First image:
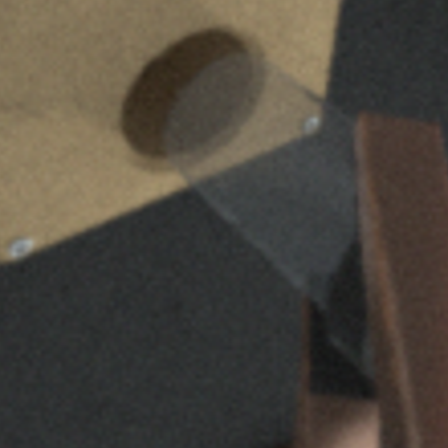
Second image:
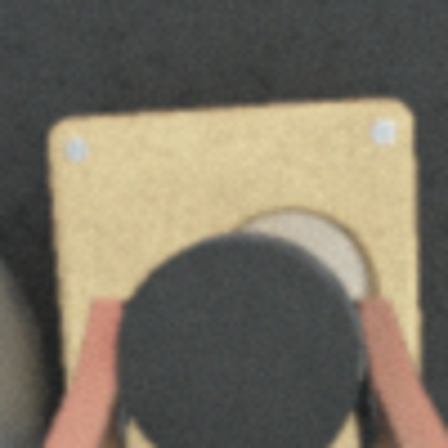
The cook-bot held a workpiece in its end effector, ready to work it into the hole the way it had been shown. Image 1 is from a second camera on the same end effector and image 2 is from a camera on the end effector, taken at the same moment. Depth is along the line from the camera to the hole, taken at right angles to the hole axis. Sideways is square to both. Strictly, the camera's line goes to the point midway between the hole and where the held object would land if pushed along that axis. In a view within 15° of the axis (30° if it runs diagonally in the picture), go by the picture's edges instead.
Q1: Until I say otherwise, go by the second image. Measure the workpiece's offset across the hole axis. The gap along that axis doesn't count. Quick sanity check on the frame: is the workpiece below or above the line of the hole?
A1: Above

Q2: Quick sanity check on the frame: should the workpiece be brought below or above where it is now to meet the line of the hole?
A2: Below

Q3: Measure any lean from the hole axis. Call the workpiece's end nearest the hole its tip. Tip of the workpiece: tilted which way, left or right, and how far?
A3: 8° to the right

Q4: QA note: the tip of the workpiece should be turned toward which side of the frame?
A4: Left

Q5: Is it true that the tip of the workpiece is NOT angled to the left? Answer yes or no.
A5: yes
